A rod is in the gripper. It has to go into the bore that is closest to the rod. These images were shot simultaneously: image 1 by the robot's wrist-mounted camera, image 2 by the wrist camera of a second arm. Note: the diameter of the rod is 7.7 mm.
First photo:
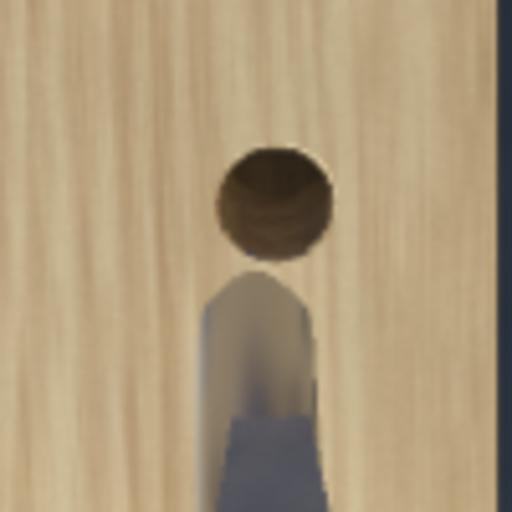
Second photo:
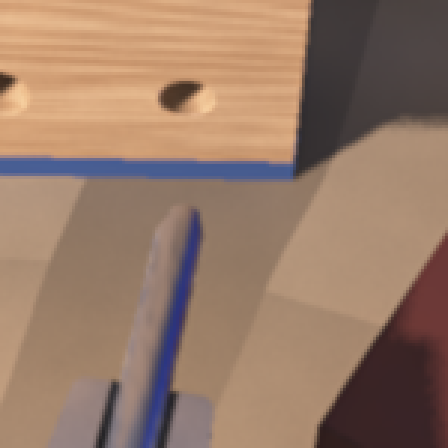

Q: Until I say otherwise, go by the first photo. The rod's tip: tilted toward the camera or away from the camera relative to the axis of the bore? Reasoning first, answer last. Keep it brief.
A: If it were straight, the rod would be seen about 18° from end-on
It's seen about 28° from end-on
Its rear end leans 28 - 18 = 10° away from the camera, so its tip points toward the camera
Final answer: Toward
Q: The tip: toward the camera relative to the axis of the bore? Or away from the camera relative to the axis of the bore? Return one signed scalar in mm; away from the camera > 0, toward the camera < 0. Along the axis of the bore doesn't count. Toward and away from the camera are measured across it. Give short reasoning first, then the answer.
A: The first photo: tip at (254, 298), bore at (276, 203)
The second photo: tip at (186, 212), bore at (186, 99)
Let g be the gap along the axis, d the offset away from the first photo's camera, and s the offset to the right in the first photo
s ≈ -1.6 mm
In the first photo it looks 6.4 mm out along the axis: 0.27 g + 0.96 d + 0.01 s = 6.4
In the second photo it looks 17.8 mm out along the axis: 0.77 g - 0.02 d + 0.63 s = 17.8
Solving: g = 24.4 mm, d = -0.2 mm
Final answer: -0.2
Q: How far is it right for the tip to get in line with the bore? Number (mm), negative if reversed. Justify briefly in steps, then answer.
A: Tip at (254, 298), bore at (276, 203)
Gap along the axis ≈ 24.3 mm
Pushed straight in, it lands at (255, 200)
Its miss has a component of 20.8 px left
Scale that way ≈ 12.99 px/mm
Offset = 20.8 / 12.99 = 1.6 mm
Final answer: 1.6
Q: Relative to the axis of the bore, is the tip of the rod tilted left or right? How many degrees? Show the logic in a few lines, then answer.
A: Tip at (254, 298)
10 mm back along its center line: (256, 370)
If it were straight, that would be at (254, 346)
The difference has a component of 2.6 px right
At about 15.34 px/mm, that's 2.6 / 15.34 = 0.2 mm
Its rear end leans asin(0.2 / 10) = 1° that way, so its tip points left
Final answer: 1° left
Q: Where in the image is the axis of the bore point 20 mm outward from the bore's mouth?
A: (277, 282)
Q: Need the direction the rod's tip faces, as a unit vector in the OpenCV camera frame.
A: [-0.02, -0.57, 0.82]
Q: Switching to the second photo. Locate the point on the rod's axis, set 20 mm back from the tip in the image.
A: (161, 319)
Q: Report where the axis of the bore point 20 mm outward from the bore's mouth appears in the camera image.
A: (185, 196)
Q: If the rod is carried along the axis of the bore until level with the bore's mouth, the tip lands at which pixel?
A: (188, 92)
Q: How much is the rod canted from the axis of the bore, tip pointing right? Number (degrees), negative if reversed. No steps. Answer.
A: 10
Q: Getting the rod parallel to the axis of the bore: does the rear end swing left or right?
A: Right
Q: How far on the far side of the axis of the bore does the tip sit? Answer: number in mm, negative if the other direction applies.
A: -1.6
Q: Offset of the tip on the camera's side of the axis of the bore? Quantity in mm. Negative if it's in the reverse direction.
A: 1.6
